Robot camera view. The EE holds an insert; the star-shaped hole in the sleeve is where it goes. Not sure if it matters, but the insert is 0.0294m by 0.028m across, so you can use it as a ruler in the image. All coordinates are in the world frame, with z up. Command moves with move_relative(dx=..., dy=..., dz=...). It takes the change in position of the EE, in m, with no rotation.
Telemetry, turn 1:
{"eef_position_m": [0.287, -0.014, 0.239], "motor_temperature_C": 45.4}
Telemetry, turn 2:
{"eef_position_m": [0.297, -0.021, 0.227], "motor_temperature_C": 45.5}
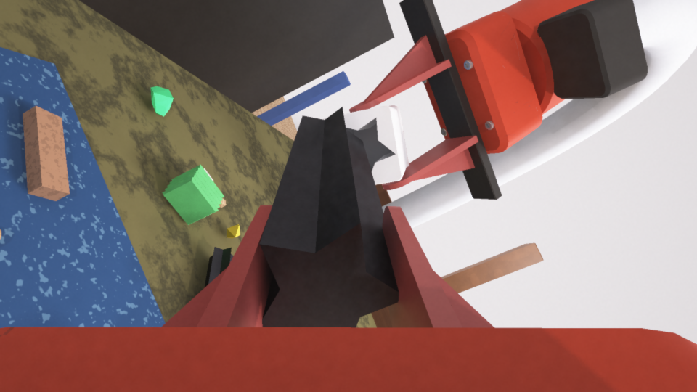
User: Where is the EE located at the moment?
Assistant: [0.297, -0.021, 0.227]
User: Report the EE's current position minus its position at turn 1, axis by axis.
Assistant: [0.010, -0.007, -0.012]
